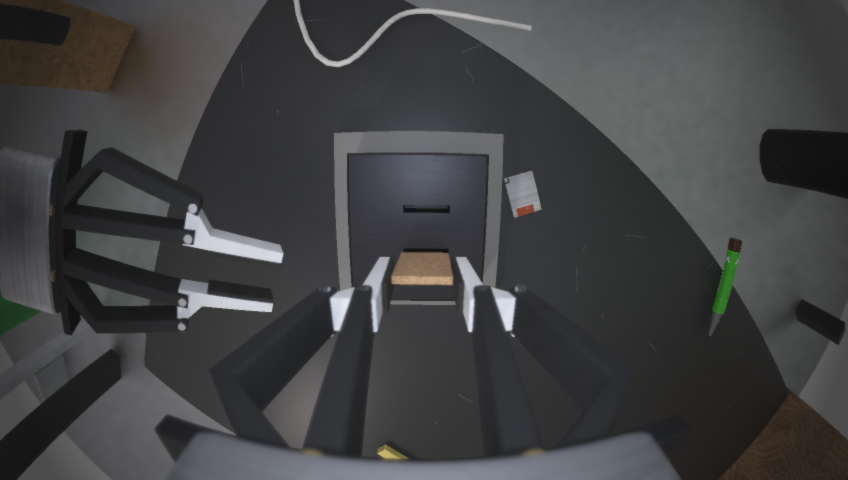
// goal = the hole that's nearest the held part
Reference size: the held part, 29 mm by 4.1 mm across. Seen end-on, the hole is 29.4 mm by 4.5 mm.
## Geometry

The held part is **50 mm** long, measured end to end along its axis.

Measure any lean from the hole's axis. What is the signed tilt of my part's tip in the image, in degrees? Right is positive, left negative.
1.8°

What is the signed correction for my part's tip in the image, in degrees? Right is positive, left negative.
-1.8°

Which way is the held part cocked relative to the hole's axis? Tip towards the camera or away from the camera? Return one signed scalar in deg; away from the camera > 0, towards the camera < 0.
+3.0

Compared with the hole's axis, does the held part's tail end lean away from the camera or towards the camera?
towards

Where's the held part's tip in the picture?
[424, 255]

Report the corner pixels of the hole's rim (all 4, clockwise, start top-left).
[403, 248], [448, 249], [448, 255], [403, 255]

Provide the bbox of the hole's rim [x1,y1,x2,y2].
[403, 248, 448, 255]

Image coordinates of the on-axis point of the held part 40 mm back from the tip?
[422, 274]

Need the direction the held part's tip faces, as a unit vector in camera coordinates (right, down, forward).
[0.03, -0.19, 0.98]

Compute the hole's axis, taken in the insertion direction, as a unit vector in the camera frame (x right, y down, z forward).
[0.00, -0.24, 0.97]

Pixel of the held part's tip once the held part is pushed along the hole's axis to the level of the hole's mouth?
[424, 251]
